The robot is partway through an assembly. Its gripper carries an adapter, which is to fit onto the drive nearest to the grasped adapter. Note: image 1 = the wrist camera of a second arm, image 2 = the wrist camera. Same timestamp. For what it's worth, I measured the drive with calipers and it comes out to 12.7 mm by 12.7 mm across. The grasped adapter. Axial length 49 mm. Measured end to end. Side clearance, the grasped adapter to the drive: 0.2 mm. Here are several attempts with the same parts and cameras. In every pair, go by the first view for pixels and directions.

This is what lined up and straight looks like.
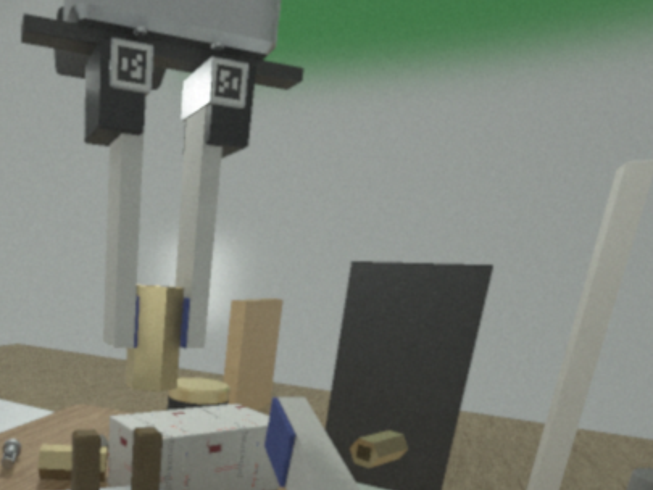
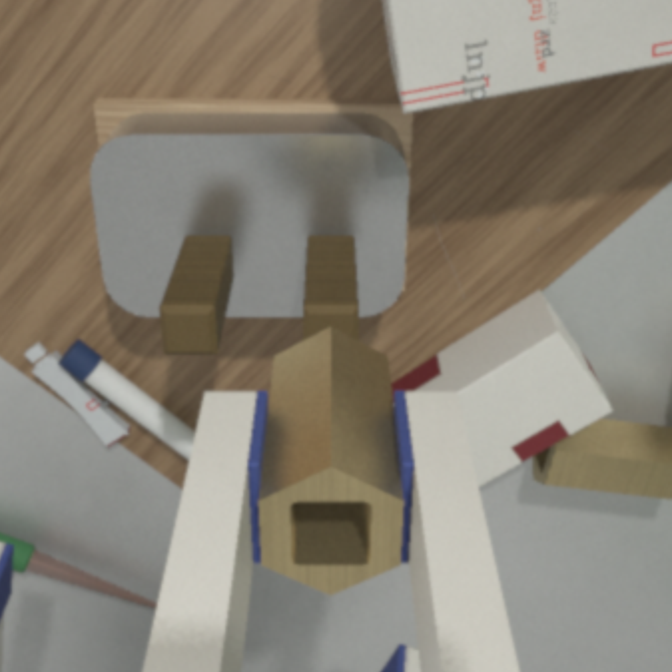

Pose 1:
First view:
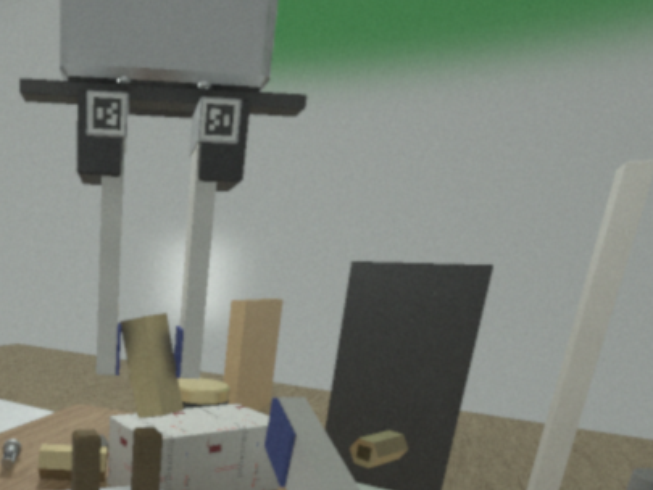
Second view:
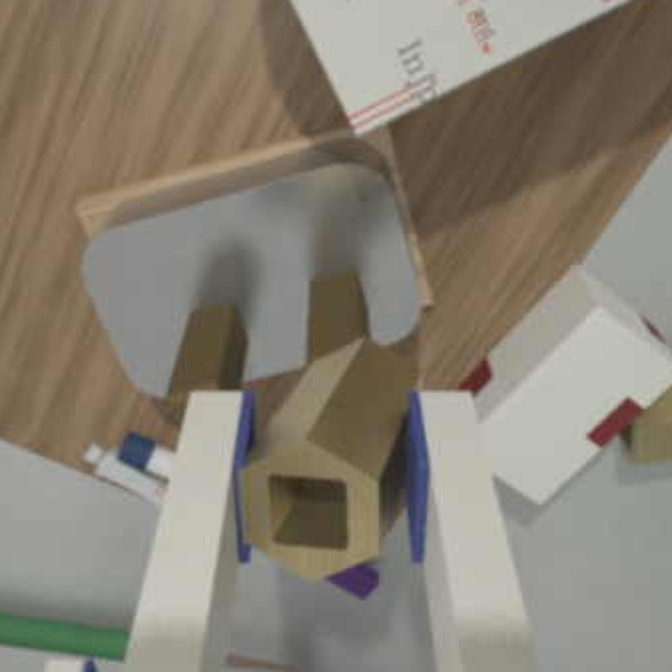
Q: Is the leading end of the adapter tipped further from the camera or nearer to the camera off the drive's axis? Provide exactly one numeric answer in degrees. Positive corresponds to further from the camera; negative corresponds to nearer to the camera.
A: -6.4

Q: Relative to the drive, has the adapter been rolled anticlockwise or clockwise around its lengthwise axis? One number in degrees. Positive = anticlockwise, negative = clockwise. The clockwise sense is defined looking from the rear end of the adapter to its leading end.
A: -13.3

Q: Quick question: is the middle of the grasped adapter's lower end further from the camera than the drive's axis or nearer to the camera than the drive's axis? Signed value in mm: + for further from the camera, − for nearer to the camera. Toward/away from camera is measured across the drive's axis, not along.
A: 1.8
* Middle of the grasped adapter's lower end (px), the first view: [159, 412]
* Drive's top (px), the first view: [148, 429]
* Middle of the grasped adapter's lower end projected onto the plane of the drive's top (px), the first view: [158, 429]

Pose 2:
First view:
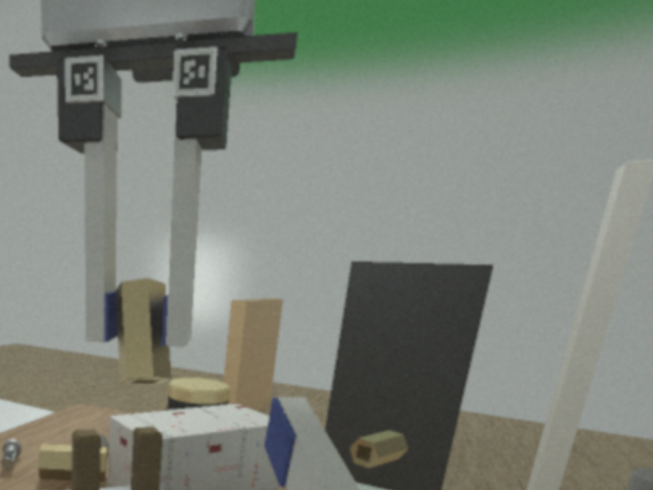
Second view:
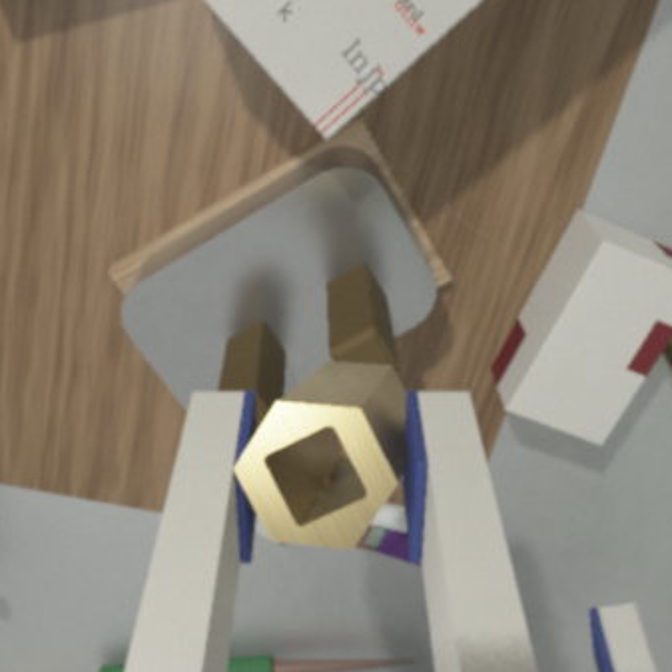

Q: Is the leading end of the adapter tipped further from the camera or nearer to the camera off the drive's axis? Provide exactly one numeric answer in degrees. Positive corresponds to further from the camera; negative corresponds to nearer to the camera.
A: -20.0

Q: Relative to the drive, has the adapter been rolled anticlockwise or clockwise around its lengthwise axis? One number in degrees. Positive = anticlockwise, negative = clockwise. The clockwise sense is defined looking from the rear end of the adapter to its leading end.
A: -2.2

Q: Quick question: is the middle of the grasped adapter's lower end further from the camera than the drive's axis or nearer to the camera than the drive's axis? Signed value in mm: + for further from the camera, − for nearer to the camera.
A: 0.3
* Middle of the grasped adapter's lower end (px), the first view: [145, 381]
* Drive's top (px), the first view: [148, 429]
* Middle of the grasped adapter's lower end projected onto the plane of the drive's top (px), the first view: [143, 429]

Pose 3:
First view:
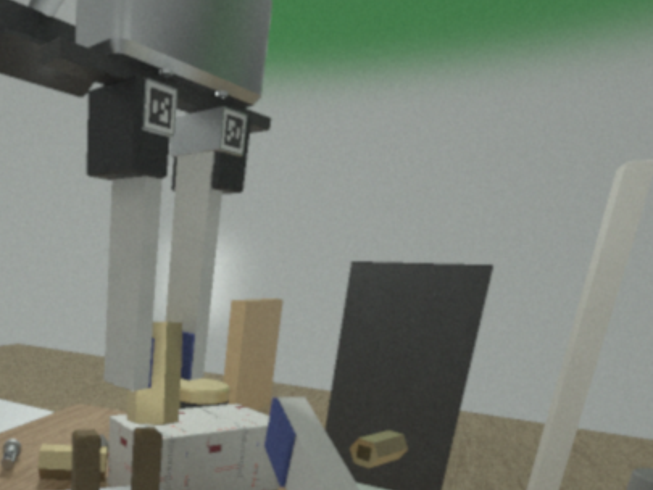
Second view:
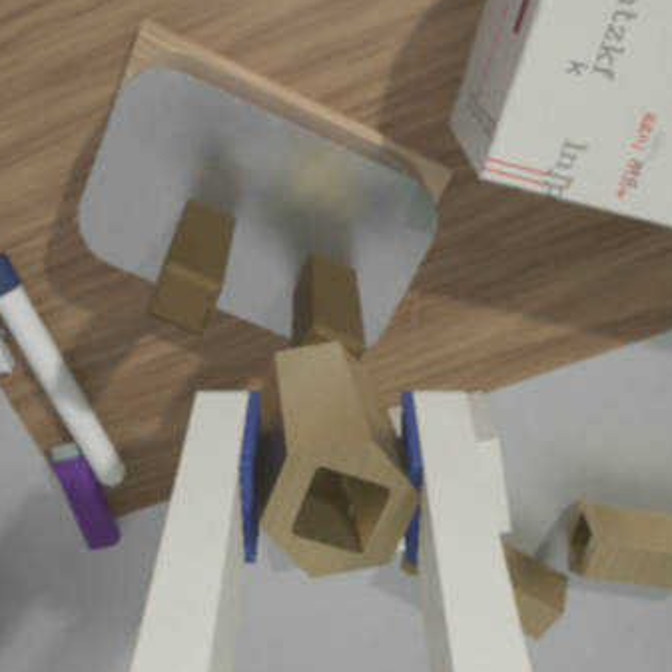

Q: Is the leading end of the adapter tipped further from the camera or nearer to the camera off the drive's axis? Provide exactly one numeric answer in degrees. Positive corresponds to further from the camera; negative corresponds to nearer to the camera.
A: -7.6

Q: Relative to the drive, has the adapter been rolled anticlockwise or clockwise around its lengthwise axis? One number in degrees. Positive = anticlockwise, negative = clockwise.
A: 3.2

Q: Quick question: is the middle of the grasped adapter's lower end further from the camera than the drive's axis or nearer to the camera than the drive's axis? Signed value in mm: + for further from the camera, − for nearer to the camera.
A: -5.7
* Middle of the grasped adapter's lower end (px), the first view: [152, 421]
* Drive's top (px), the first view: [148, 429]
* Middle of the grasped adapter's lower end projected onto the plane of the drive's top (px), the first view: [151, 433]

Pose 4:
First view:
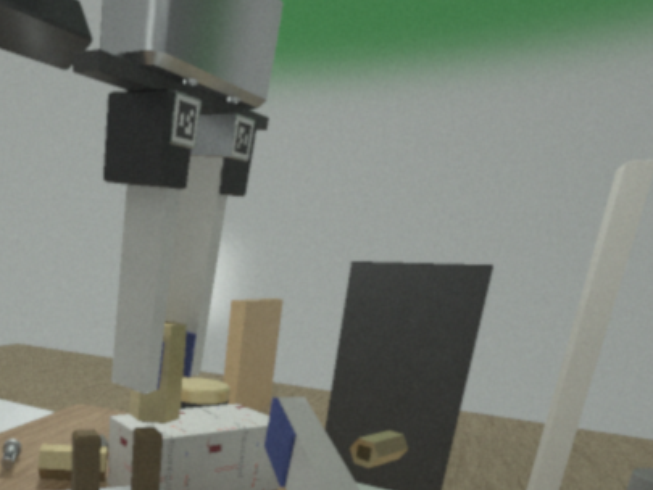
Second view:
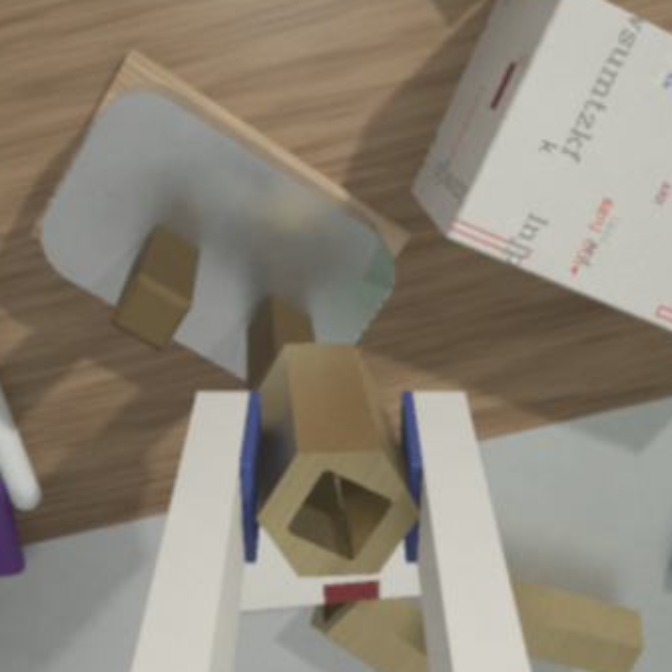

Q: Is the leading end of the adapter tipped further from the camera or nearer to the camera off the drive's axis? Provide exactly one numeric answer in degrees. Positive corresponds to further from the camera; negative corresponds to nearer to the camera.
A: 0.0

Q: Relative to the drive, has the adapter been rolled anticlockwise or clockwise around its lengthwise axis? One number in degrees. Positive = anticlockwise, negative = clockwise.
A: 3.3

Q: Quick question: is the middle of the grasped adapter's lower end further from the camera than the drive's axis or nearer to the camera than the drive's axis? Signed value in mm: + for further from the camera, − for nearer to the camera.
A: 6.4
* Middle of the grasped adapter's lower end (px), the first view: [154, 416]
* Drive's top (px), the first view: [148, 429]
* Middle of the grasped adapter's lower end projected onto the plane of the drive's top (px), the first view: [153, 426]

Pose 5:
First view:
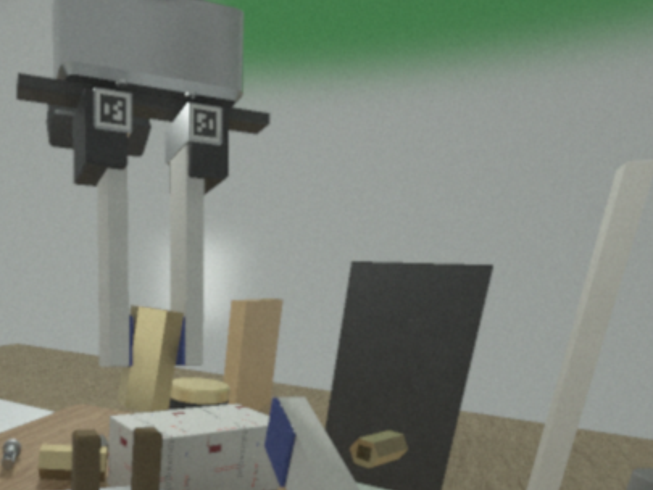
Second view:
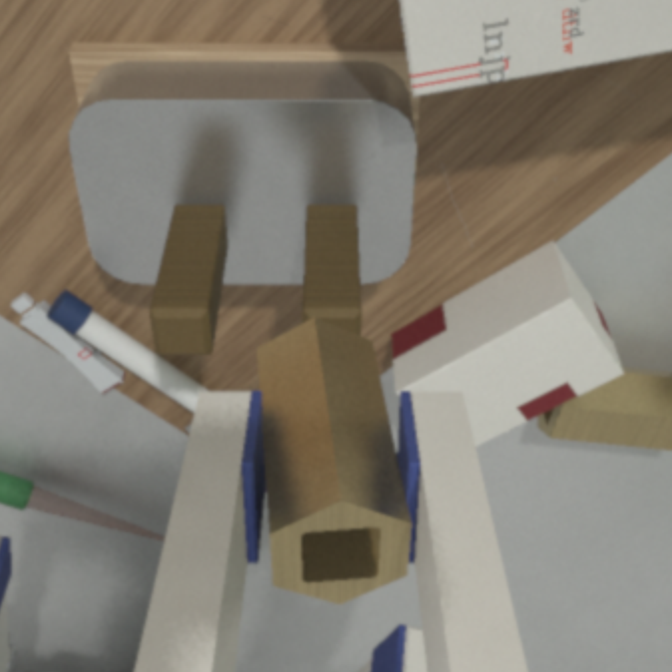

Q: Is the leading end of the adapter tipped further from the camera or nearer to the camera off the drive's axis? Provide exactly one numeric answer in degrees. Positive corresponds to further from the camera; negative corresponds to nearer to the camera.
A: -2.4

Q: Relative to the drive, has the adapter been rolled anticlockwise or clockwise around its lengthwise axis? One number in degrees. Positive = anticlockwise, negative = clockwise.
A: 0.0
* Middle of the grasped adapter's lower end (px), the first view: [142, 405]
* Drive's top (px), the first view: [148, 429]
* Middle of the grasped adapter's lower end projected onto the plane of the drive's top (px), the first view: [141, 429]
